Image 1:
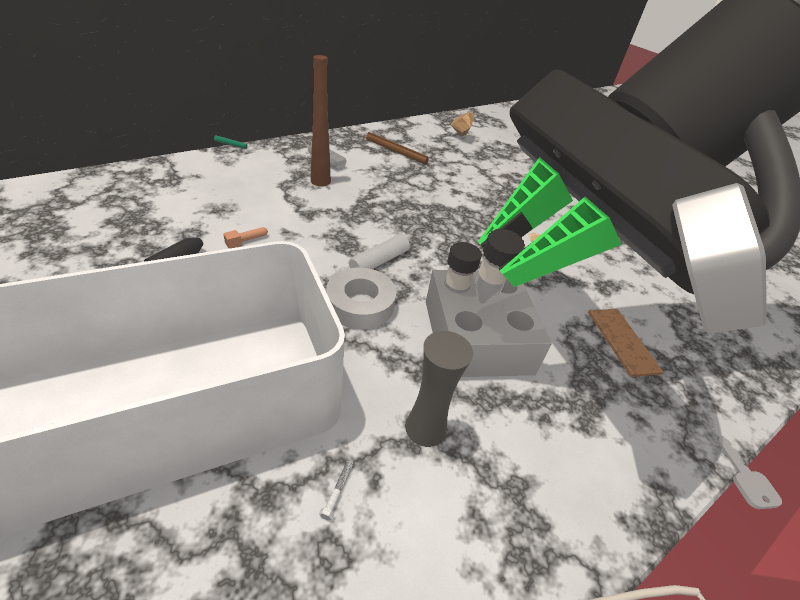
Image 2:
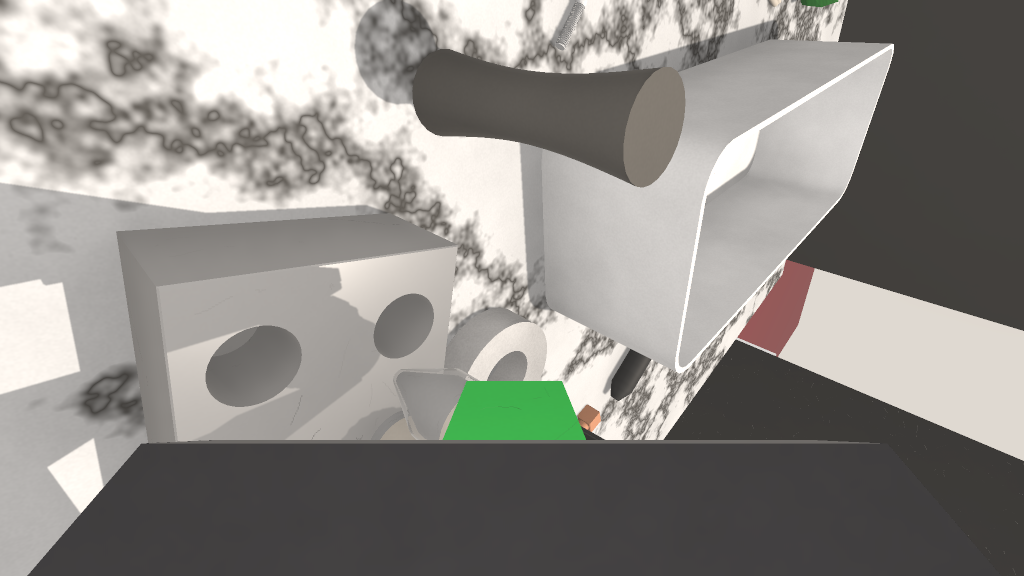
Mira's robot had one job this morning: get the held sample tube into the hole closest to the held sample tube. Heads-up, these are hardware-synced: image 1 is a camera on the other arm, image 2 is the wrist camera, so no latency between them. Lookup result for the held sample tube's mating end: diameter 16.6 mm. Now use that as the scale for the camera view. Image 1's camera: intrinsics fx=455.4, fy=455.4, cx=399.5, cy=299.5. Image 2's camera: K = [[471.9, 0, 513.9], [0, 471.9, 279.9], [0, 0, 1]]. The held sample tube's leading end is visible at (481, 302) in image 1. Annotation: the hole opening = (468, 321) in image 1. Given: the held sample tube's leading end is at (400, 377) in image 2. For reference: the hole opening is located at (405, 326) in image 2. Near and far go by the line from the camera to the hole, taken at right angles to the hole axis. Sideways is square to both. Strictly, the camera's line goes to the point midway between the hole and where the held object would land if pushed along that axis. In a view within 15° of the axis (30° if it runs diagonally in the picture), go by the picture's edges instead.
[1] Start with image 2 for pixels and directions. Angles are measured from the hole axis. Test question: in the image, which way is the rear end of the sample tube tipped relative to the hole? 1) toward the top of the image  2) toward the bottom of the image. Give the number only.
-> 1

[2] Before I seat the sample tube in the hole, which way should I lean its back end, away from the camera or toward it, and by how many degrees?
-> Away from the camera, by 4.1 degrees.

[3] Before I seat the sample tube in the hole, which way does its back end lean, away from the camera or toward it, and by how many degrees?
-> Toward the camera, by 4.1 degrees.

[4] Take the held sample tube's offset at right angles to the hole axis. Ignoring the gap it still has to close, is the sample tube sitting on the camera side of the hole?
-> Yes

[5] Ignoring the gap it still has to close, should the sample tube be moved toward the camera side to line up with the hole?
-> No
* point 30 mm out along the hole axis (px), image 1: (479, 285)
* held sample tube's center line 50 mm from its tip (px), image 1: (505, 242)
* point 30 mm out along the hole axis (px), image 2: (487, 384)
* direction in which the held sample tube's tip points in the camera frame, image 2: [-0.72, -0.26, 0.64]
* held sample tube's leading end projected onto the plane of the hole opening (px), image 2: (376, 357)
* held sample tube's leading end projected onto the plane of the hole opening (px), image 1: (477, 313)

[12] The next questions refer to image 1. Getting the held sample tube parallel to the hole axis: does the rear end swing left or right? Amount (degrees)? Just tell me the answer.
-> left, 2.8 deg
